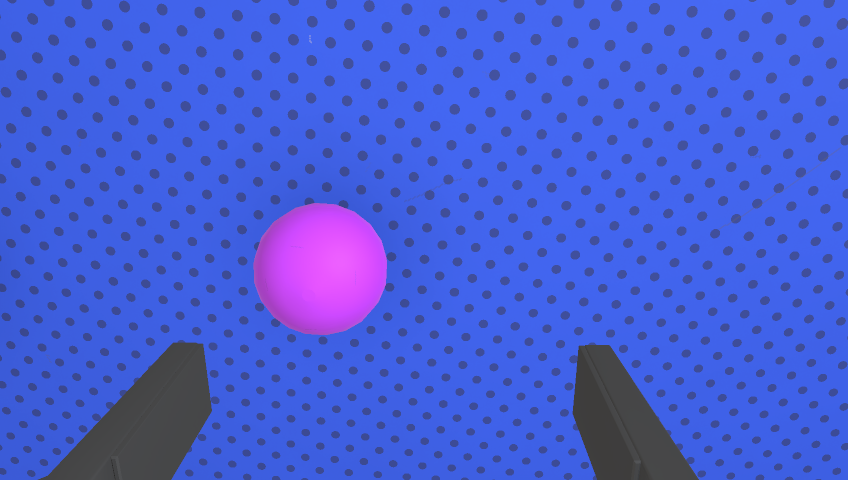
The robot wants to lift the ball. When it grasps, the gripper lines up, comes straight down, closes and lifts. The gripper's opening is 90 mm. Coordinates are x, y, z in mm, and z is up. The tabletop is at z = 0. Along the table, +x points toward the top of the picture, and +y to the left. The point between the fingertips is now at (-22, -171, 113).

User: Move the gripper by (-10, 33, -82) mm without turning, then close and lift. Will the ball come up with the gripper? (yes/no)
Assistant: yes

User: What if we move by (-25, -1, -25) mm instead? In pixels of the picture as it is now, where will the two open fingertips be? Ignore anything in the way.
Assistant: (250, 406) and (553, 409)
